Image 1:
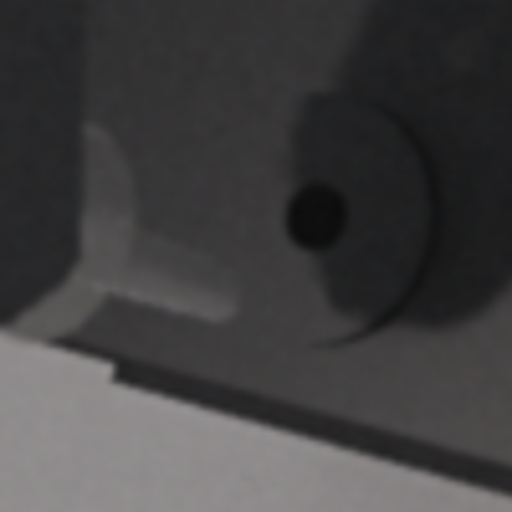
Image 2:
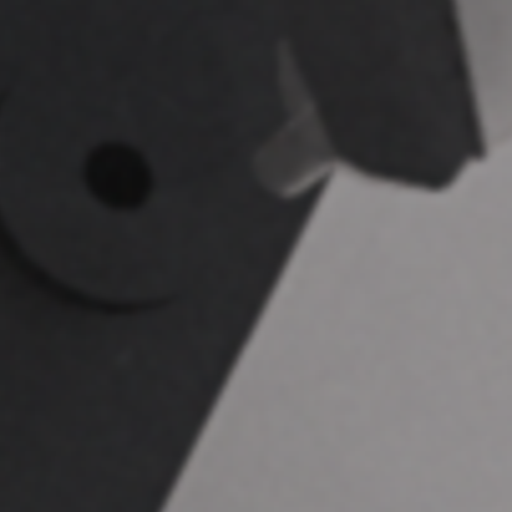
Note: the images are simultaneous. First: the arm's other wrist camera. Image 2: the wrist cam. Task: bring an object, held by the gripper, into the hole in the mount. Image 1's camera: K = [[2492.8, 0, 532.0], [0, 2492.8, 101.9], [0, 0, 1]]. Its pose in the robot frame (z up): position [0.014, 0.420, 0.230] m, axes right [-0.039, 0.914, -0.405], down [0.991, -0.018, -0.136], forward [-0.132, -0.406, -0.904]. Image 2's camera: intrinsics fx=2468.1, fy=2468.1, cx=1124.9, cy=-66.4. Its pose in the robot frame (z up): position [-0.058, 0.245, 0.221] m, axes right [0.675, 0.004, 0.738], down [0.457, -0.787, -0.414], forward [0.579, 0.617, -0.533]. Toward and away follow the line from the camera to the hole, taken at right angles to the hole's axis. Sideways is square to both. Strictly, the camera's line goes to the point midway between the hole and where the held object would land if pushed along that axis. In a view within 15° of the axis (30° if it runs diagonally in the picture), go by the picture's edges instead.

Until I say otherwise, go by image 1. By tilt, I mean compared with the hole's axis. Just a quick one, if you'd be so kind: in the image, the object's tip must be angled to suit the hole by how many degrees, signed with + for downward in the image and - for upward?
-7.4°

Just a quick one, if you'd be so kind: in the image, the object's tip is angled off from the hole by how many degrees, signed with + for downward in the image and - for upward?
+7.4°

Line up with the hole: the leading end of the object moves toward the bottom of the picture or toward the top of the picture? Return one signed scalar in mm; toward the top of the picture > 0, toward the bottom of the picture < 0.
6.2

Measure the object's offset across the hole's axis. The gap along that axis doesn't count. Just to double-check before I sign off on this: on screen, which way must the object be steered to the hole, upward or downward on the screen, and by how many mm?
Upward, 6.2 mm

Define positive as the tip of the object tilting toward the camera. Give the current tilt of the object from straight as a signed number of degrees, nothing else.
8.9

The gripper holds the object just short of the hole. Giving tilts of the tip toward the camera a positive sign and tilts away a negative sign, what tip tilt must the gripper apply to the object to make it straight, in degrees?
-8.9°
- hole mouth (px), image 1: (315, 217)
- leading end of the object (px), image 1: (221, 293)
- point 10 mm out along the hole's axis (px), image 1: (243, 203)
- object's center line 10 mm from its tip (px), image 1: (124, 259)
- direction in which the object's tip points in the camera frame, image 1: [0.51, 0.28, 0.81]
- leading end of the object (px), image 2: (282, 168)
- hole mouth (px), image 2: (118, 176)
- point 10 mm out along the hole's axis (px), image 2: (198, 120)
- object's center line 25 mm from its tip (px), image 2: (445, 40)
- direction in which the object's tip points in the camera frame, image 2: [-0.62, 0.37, 0.69]
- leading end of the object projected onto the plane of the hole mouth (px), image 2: (196, 224)
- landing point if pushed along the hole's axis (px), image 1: (299, 303)

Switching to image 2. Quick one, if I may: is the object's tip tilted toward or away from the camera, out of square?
Away

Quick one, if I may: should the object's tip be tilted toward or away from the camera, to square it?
Toward
